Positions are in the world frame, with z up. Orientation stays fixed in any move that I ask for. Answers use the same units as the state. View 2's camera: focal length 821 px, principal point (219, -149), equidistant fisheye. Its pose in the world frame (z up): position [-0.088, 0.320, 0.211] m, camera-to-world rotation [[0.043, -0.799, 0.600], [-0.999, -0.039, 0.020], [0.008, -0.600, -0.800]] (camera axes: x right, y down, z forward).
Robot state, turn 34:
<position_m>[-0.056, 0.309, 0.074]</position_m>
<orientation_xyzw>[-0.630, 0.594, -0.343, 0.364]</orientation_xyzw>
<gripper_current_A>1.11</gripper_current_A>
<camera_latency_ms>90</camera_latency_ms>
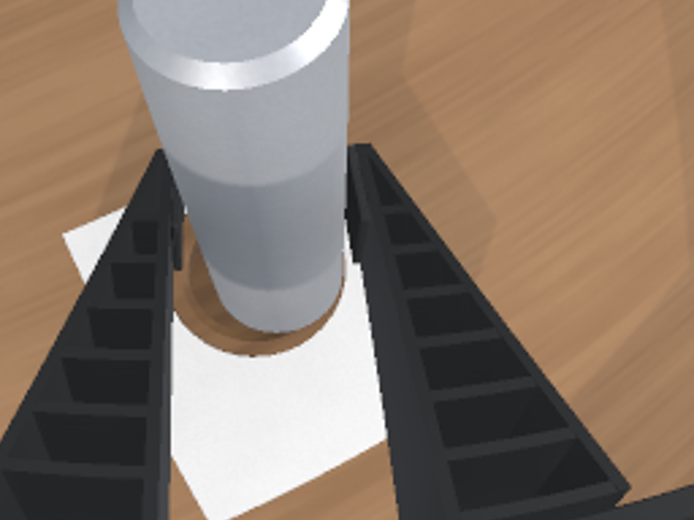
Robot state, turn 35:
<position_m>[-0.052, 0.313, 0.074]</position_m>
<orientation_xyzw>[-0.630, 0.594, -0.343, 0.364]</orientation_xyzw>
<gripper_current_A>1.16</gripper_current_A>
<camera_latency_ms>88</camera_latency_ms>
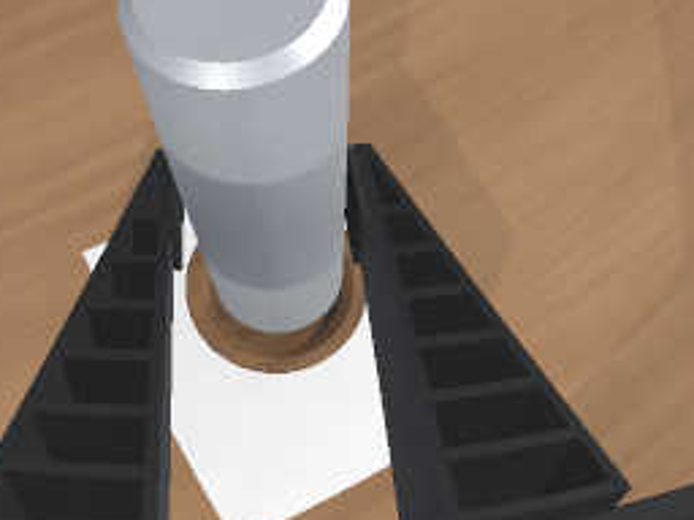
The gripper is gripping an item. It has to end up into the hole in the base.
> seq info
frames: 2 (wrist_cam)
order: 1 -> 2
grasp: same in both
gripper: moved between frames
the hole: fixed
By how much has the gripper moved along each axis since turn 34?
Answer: [0.004, 0.004, 0.000]
